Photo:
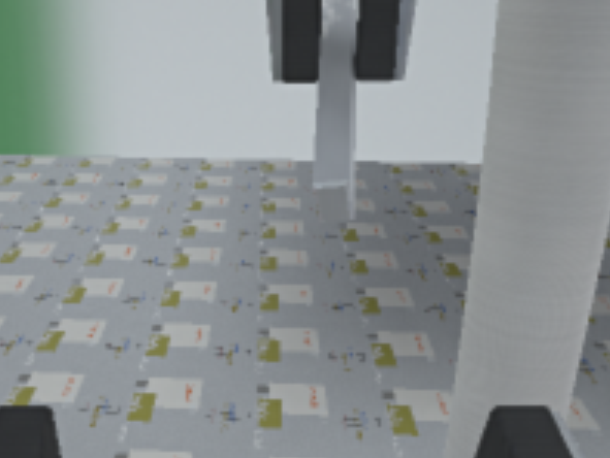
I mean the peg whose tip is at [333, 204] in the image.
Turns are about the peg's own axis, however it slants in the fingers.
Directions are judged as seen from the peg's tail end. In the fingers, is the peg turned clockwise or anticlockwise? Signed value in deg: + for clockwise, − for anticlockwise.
8.0
